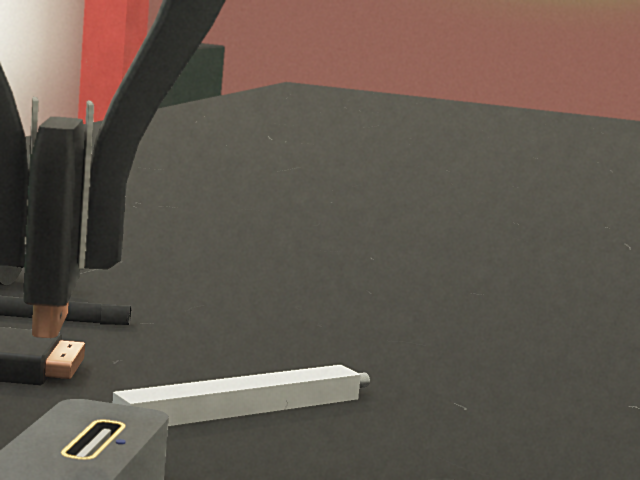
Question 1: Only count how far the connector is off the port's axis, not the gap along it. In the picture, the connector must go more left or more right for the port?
More right
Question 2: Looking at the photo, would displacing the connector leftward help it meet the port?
No
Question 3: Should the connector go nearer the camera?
Yes
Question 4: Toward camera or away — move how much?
5 mm toward the camera.
